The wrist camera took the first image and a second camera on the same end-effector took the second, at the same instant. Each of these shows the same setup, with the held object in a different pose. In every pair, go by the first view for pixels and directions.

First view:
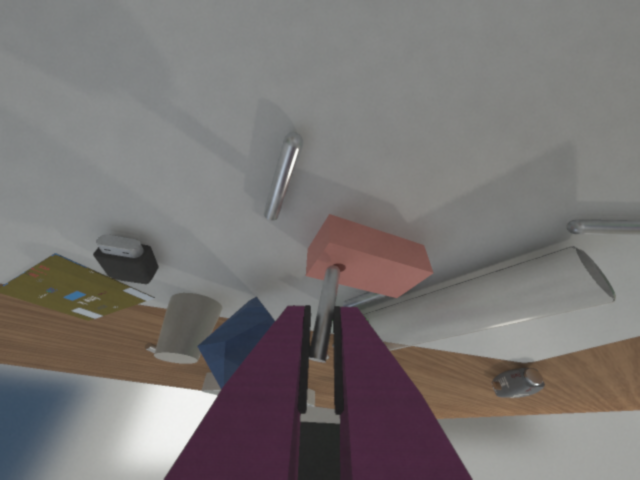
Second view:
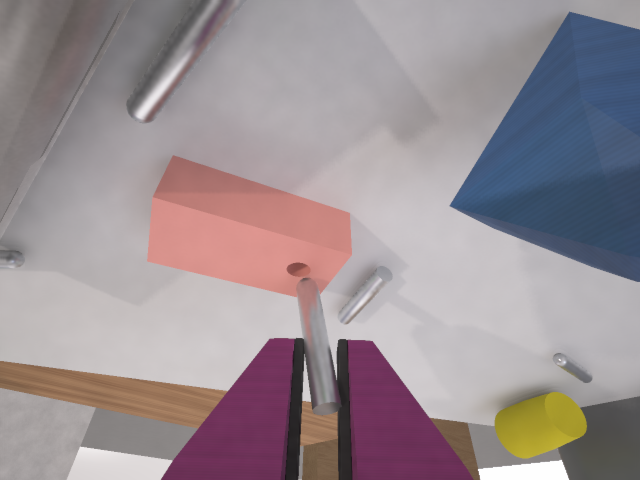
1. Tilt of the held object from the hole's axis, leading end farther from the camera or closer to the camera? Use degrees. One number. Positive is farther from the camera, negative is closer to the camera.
-6.0
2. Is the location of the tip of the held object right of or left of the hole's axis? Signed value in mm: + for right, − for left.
-2
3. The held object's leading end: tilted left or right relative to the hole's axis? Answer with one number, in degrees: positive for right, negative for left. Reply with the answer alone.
10.2
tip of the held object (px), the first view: (333, 266)
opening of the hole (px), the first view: (338, 267)

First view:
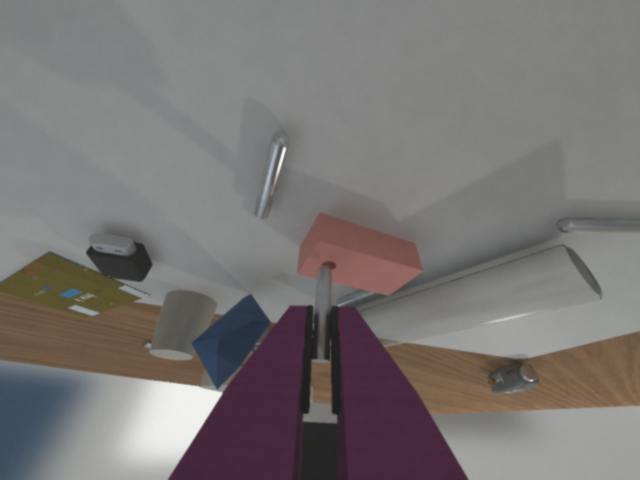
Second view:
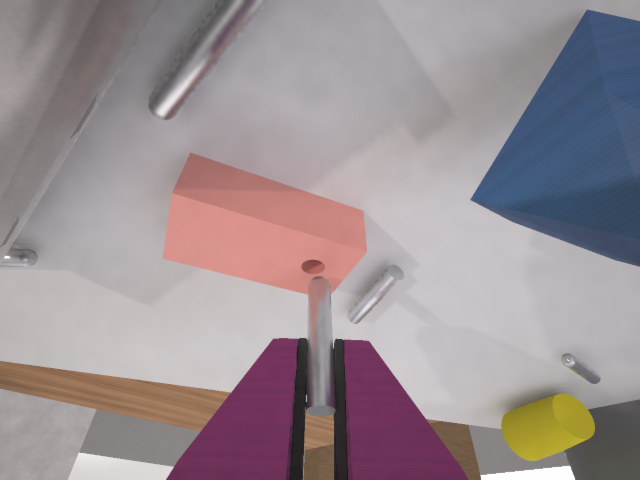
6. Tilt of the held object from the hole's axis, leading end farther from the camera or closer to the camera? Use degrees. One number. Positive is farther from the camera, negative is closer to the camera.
-4.2
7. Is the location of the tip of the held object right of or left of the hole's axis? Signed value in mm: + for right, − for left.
-2
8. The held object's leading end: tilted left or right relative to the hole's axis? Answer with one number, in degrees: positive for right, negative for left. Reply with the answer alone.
1.7
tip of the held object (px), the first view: (324, 266)
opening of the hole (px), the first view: (328, 265)

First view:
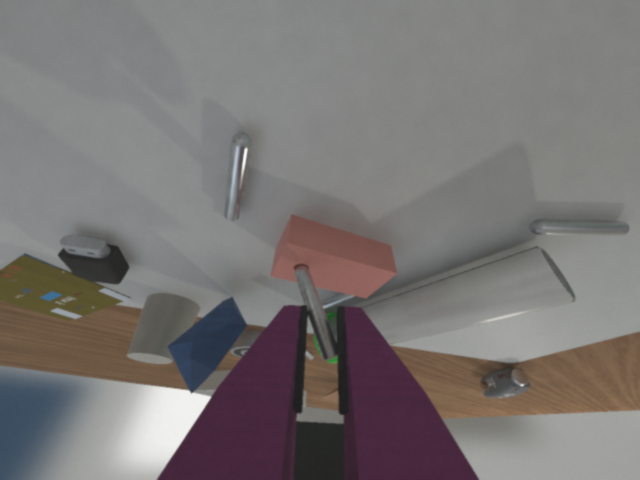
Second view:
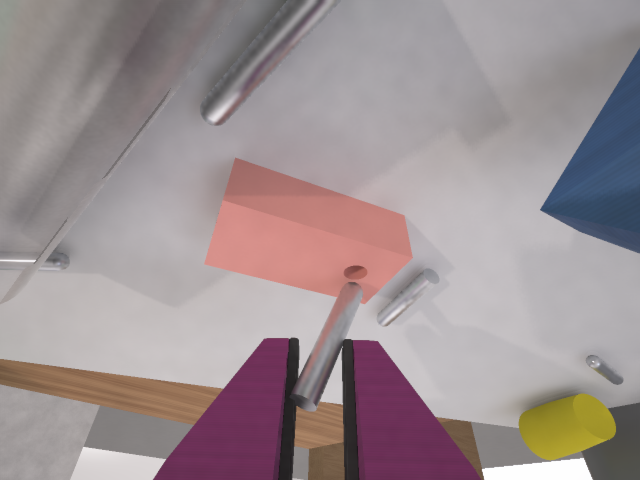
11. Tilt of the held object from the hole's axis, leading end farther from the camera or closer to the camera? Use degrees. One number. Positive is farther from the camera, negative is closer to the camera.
-5.8
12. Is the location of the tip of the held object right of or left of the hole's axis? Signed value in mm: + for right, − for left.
0
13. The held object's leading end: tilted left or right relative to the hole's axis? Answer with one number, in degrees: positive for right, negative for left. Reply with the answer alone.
-22.1
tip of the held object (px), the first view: (300, 267)
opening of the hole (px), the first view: (301, 268)

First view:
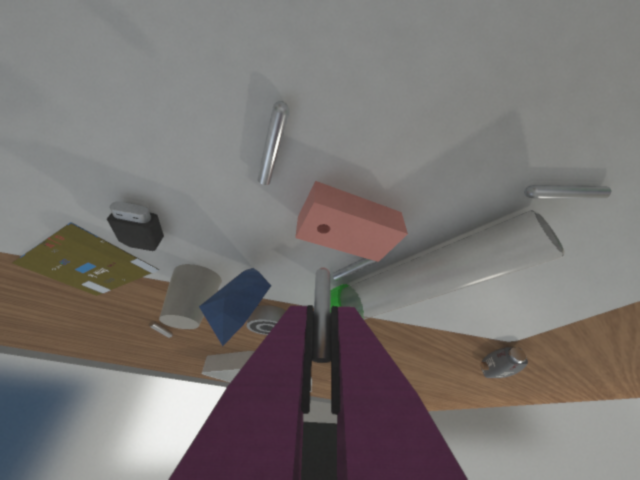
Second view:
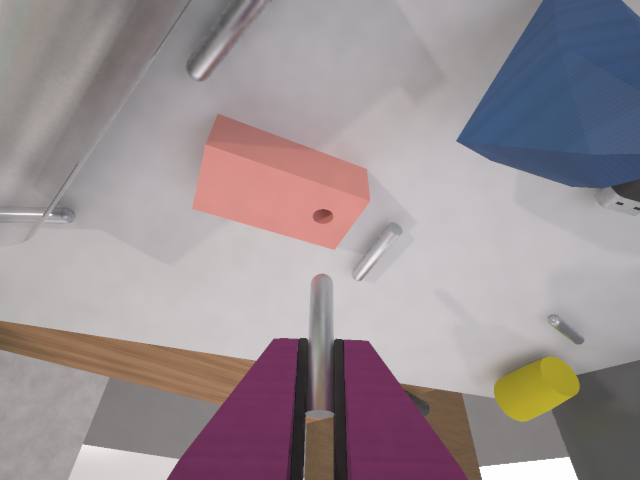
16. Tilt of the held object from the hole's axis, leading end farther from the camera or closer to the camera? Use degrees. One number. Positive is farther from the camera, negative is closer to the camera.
0.0
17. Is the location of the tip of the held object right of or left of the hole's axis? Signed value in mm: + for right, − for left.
0
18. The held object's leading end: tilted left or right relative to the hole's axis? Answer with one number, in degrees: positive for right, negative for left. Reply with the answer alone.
0.0
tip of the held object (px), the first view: (322, 268)
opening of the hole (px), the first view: (323, 228)

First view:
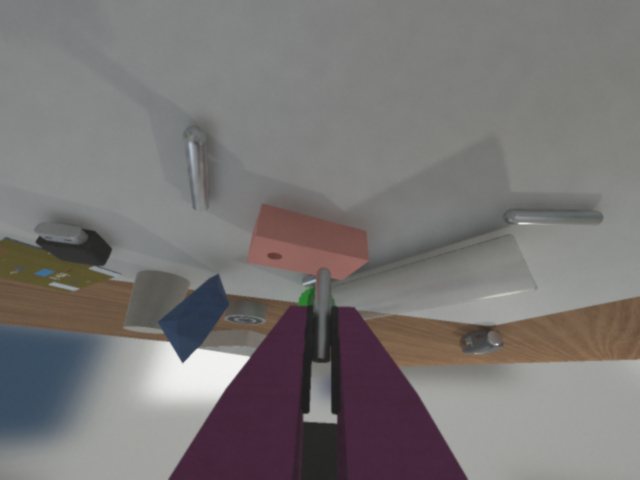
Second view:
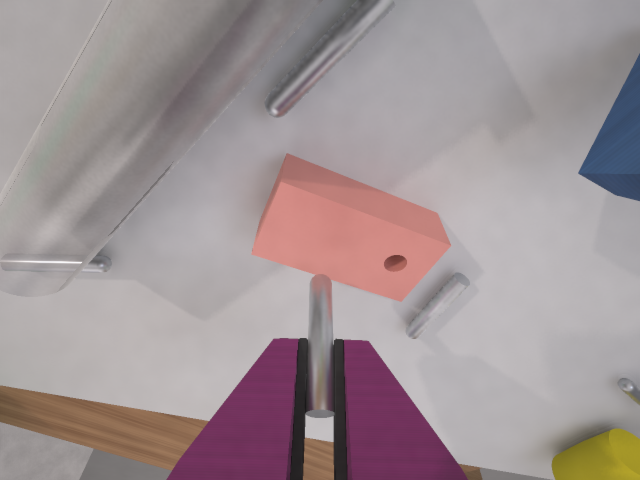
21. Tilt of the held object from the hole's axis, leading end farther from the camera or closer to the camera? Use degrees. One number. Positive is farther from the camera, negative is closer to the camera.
8.9
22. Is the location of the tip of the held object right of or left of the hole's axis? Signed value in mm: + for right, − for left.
21
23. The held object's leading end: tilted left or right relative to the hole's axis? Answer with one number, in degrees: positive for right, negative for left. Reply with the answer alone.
1.7
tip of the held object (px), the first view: (323, 268)
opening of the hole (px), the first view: (274, 256)
